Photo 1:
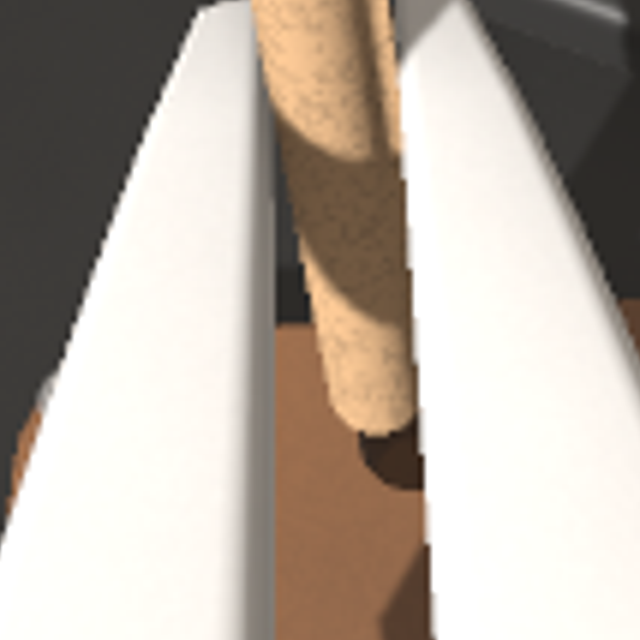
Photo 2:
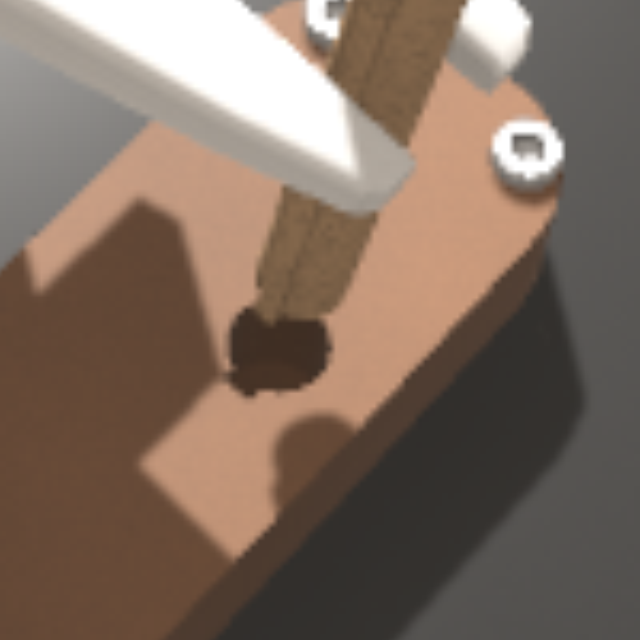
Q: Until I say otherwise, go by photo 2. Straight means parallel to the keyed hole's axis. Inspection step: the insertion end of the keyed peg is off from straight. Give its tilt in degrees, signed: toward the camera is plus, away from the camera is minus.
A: -4°
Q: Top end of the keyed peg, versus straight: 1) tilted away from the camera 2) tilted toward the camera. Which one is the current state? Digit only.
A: 2
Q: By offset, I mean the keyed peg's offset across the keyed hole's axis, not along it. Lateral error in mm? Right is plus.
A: 1.2 mm
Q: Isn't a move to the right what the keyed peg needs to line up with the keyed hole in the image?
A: No
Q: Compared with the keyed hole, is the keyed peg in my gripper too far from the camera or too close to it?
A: It's too far from the camera.
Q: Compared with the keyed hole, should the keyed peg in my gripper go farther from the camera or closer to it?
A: It should go closer to the camera.
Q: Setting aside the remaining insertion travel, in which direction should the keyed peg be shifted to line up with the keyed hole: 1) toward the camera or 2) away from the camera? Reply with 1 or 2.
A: 1
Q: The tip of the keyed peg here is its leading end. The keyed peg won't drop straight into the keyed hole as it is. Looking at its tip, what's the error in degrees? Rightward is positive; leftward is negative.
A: -5°
